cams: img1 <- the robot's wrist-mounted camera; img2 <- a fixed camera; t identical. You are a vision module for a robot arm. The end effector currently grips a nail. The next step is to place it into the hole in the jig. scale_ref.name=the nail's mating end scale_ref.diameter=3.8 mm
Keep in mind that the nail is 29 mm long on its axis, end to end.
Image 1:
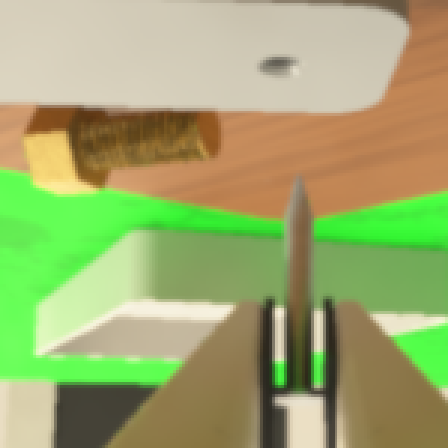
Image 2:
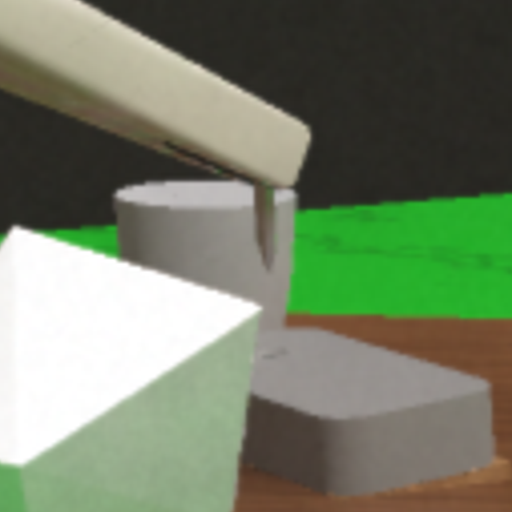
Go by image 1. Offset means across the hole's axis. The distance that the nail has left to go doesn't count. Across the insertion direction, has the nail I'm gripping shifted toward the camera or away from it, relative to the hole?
It has shifted away from the camera.
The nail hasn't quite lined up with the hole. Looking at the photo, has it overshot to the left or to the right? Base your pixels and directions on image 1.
It has overshot to the right.
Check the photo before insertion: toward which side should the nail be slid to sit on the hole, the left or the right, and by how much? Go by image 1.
The left, 2.2 mm
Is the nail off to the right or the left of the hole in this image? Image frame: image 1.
The right
